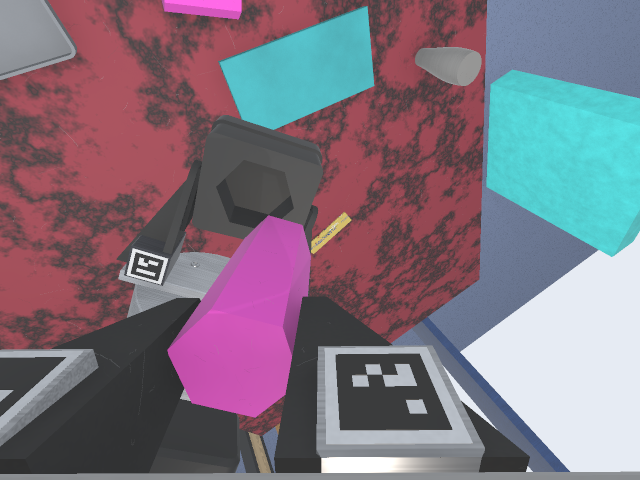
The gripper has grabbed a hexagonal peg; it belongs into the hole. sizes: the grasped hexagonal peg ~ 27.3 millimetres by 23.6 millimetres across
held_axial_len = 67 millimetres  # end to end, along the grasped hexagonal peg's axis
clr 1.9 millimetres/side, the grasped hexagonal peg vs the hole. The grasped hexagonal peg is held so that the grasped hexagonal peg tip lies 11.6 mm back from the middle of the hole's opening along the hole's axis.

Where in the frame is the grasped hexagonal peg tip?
[278, 247]
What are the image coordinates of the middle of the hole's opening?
[256, 197]
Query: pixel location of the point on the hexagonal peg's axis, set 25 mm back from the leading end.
[268, 275]
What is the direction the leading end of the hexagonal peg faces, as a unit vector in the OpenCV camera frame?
[0.01, -0.33, 0.94]
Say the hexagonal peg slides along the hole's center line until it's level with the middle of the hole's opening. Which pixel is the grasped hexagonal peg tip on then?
[278, 233]
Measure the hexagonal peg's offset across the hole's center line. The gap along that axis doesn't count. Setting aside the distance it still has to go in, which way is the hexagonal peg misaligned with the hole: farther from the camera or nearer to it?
Farther
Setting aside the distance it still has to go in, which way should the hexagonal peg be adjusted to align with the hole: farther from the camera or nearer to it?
Nearer
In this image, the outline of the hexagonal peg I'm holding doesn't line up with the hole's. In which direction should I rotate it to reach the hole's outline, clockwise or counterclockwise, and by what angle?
Clockwise, 2°.
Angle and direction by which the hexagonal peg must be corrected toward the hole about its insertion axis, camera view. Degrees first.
2° clockwise
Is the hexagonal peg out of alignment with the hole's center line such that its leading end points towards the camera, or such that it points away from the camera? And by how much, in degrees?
10° away
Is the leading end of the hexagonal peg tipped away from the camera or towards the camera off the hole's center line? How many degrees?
10° away
